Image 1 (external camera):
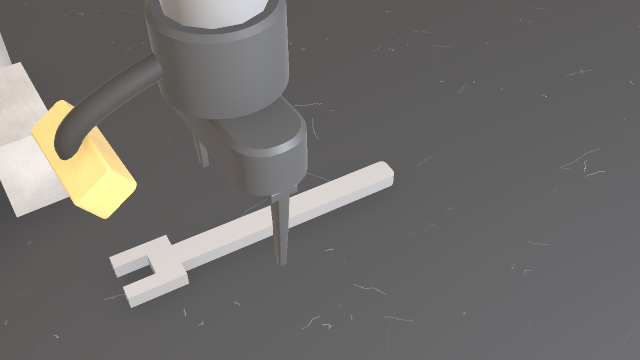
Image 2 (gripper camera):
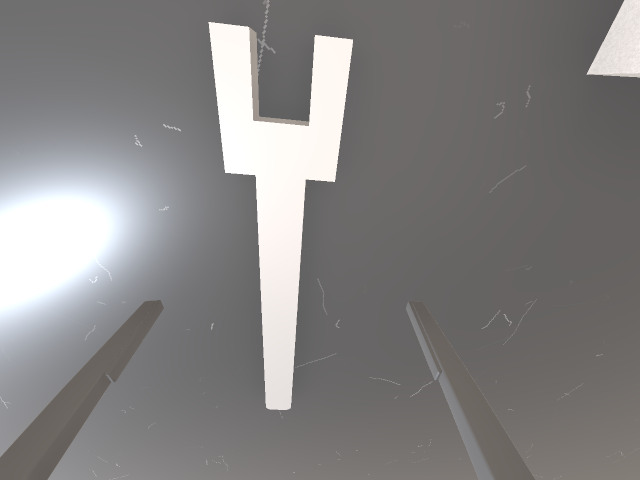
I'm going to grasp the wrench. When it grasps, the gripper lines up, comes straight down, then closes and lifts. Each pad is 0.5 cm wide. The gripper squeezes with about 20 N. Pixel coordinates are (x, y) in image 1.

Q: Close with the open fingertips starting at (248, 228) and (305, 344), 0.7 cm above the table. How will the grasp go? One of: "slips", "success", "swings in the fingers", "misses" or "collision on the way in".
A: collision on the way in
